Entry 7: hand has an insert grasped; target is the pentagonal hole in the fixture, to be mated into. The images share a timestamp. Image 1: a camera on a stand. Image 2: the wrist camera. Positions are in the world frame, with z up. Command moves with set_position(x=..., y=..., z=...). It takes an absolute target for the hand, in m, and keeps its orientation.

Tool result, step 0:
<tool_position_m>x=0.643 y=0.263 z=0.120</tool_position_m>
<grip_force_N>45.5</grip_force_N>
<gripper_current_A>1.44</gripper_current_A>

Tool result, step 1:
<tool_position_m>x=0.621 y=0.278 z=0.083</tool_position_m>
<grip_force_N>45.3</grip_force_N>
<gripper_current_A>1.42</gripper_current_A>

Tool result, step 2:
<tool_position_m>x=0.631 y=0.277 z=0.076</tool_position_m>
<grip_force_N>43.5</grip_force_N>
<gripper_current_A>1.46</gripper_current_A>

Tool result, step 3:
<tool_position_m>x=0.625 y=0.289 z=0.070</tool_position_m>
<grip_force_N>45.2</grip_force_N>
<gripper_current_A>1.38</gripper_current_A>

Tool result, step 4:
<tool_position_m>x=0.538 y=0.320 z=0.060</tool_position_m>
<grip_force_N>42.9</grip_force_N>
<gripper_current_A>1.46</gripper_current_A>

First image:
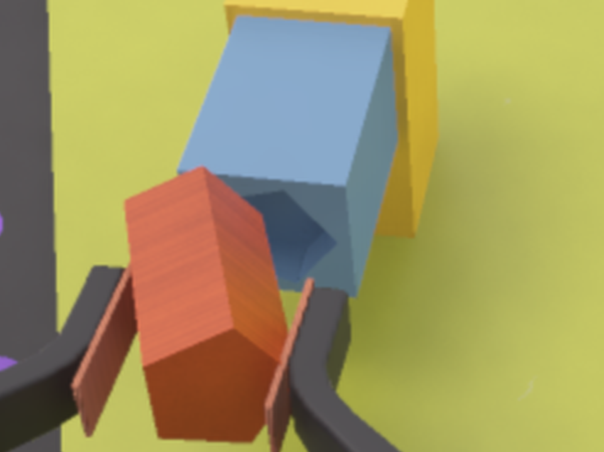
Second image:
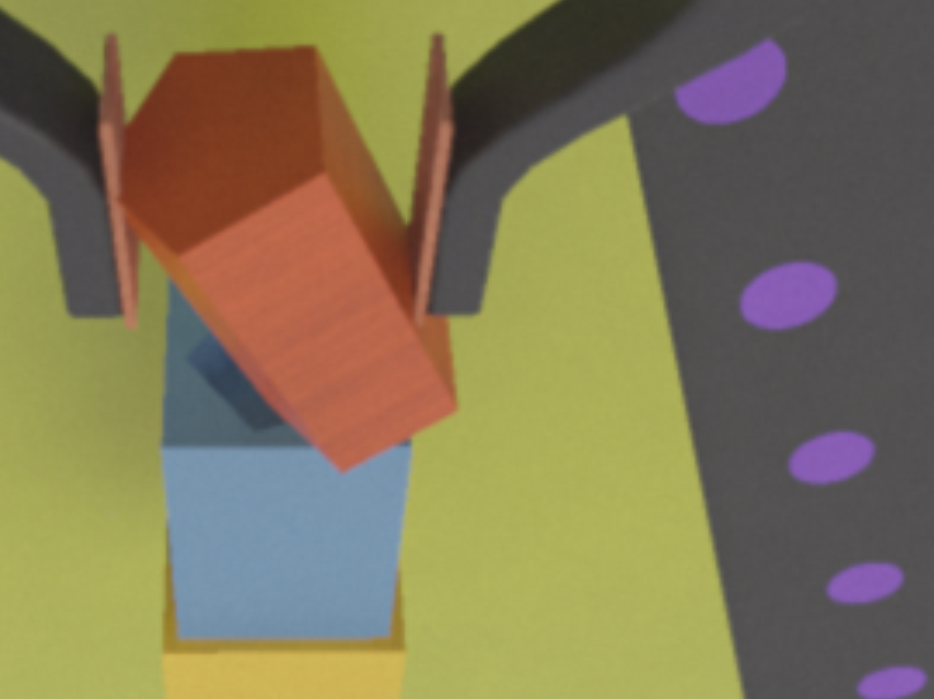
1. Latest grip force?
42.9 N

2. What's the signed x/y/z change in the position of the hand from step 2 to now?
x=-0.093 y=0.043 z=-0.016
